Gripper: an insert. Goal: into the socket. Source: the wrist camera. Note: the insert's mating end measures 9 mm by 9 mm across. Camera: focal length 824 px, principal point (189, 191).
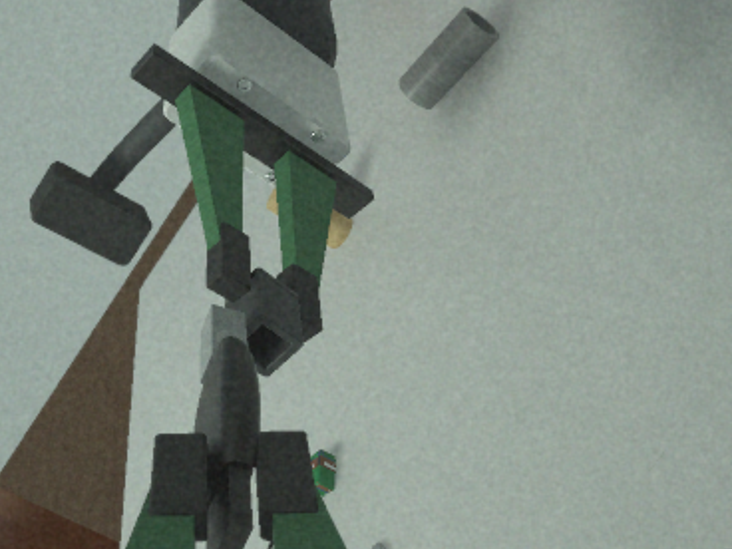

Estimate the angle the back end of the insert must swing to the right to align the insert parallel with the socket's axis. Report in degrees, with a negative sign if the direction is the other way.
-1.3
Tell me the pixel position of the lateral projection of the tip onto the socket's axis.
(264, 350)
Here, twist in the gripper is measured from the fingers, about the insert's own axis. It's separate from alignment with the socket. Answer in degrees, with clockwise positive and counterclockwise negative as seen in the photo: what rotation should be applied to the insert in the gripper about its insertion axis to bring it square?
-20.4°
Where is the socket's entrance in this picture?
(264, 347)
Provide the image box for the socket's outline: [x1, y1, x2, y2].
[236, 325, 291, 368]
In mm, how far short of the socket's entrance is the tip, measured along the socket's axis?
1 mm
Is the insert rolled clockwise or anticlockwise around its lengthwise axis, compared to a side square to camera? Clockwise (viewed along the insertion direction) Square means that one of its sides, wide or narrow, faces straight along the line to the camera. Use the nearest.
Clockwise
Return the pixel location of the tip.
(222, 321)
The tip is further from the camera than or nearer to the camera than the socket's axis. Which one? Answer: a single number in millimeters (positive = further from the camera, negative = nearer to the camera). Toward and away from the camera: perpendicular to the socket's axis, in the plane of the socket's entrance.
-9
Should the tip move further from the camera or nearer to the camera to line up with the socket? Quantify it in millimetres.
Further, 9 mm
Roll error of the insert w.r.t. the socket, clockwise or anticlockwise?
Anticlockwise
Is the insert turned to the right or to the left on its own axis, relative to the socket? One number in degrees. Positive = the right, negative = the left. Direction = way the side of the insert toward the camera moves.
-21.4
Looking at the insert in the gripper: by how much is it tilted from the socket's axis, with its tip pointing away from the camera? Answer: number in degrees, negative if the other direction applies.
2.8
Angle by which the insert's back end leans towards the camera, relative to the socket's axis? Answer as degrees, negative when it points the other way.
2.8
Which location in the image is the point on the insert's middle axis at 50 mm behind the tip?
(226, 461)
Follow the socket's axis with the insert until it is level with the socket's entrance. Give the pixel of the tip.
(222, 319)
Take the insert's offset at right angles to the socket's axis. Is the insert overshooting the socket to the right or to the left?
left
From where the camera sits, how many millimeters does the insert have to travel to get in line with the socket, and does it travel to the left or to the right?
11 mm, to the right
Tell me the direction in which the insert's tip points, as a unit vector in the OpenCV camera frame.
[0.02, -0.42, 0.91]
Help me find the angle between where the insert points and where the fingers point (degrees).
0.0°
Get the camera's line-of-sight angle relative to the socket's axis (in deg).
38.7°
